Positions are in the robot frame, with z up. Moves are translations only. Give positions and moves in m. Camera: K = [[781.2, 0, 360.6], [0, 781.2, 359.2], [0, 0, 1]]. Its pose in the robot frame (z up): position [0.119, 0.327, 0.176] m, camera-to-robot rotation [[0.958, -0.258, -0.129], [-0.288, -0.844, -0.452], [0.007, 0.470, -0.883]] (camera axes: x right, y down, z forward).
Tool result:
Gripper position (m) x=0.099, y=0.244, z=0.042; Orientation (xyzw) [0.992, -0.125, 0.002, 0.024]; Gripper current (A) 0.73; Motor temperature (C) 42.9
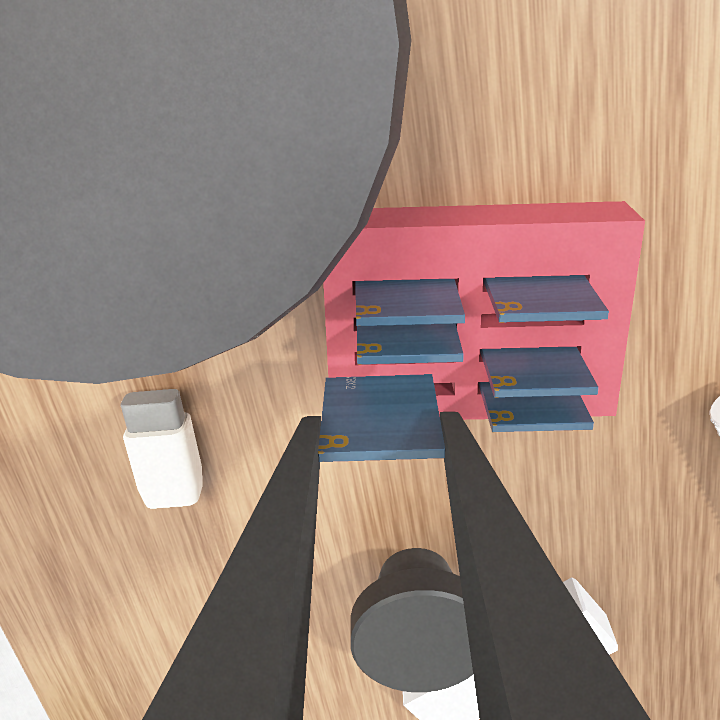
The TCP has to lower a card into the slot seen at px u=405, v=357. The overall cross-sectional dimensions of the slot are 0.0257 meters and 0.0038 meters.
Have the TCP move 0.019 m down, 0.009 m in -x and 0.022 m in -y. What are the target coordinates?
x=0.090, y=0.222, z=0.023
